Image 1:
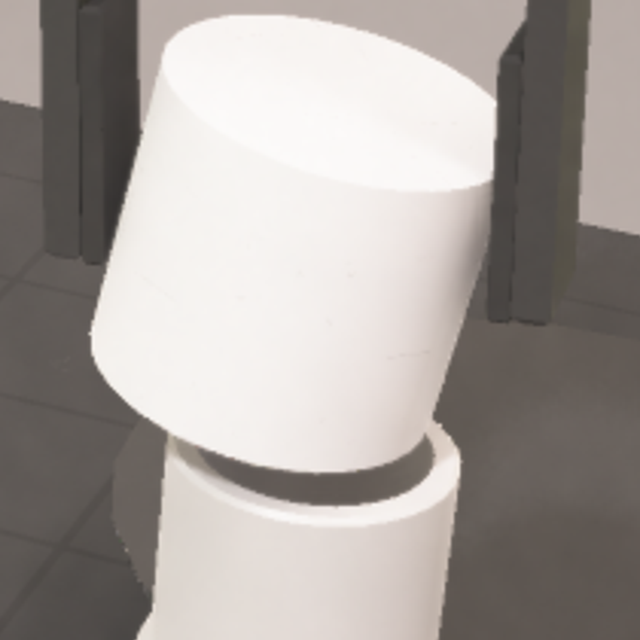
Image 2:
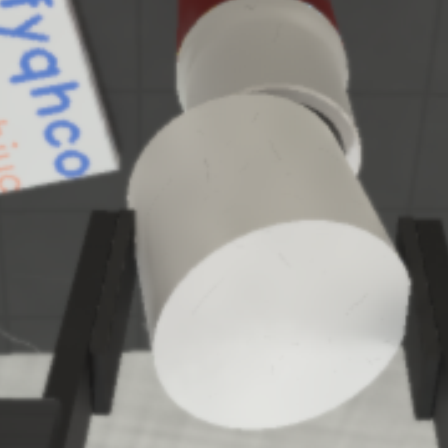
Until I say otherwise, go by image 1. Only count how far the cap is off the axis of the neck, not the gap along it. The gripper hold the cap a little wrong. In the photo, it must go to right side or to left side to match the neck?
Right side
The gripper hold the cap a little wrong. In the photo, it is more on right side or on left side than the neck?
Left side
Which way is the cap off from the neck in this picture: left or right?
left
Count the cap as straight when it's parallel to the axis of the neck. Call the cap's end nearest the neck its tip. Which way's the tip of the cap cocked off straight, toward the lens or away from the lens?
Away
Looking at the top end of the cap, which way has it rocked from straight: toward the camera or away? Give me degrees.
Toward the camera, 2°
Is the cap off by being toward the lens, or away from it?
Away from the lens, 1.1 mm.
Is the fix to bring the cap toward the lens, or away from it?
Toward the lens, 1.1 mm.
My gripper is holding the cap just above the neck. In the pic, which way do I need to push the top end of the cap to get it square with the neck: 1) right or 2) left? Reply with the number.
2
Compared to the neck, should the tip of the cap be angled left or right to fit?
Right.
